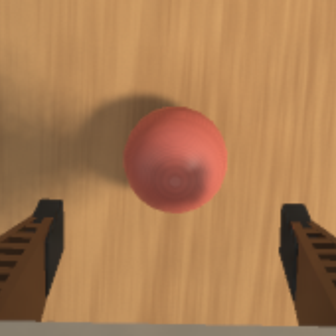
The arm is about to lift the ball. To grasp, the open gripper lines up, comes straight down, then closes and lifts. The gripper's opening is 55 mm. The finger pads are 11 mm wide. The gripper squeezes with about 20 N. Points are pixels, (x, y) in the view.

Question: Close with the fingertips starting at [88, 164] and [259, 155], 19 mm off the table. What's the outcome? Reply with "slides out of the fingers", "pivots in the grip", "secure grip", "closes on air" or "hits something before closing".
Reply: secure grip
